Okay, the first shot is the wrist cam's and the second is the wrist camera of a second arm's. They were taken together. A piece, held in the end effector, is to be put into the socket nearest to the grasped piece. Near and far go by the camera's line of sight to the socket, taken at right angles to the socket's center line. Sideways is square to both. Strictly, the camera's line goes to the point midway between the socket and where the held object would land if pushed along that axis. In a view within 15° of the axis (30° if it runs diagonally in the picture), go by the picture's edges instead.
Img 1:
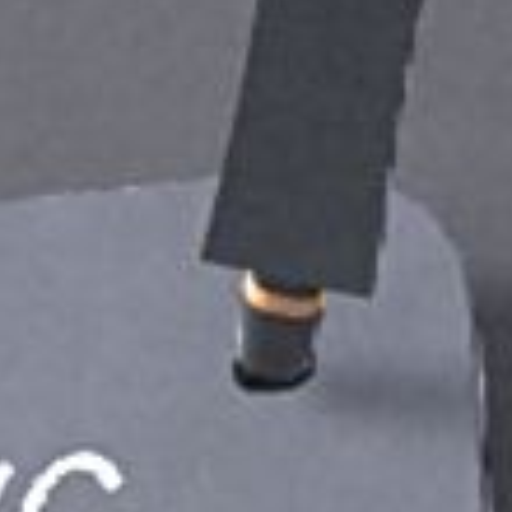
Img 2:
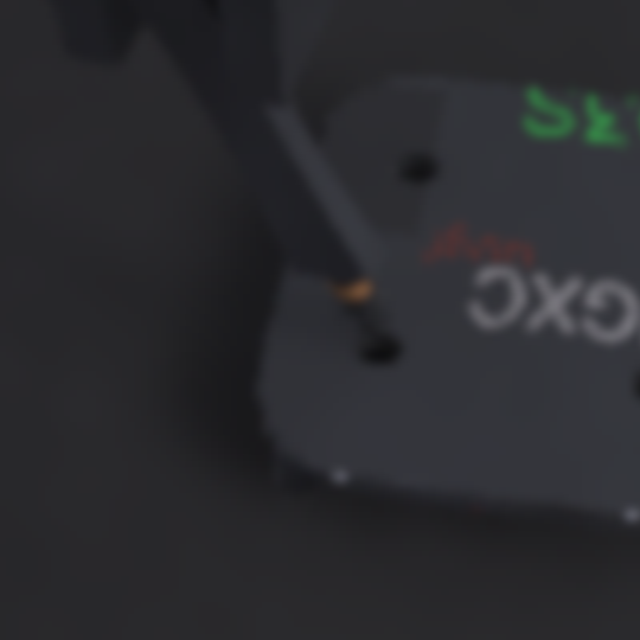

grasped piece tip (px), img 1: (273, 356)
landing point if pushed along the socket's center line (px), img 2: (375, 337)
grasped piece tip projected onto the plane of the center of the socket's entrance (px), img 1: (283, 382)
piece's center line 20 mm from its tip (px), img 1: (308, 175)
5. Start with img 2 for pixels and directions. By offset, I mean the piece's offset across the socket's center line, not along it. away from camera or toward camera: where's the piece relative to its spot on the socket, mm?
away from camera, 1.6 mm
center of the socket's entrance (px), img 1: (274, 365)
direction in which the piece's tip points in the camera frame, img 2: [0.31, 0.69, 0.65]
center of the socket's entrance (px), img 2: (377, 348)
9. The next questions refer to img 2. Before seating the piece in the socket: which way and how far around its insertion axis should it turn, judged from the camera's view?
counterclockwise 12°
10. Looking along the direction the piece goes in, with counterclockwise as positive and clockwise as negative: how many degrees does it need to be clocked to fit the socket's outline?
12°
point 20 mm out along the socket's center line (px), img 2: (370, 254)
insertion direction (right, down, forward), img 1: [0.03, 0.58, 0.81]
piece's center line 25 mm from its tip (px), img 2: (301, 197)
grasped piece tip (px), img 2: (374, 321)
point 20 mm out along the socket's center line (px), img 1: (208, 192)
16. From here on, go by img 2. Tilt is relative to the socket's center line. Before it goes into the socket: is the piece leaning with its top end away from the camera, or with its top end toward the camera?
away
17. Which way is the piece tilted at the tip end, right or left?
Right
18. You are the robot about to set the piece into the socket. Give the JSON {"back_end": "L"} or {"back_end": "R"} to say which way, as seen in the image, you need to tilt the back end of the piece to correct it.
{"back_end": "R"}
